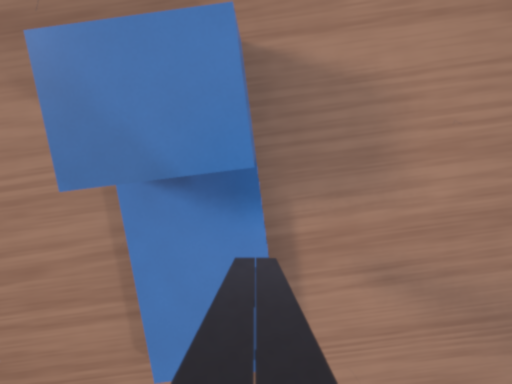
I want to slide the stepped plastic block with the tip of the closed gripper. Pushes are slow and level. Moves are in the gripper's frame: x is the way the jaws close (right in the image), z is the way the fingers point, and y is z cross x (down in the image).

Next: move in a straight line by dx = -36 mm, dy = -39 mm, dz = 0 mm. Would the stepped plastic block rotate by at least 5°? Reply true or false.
false

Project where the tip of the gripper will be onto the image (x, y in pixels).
(133, 139)
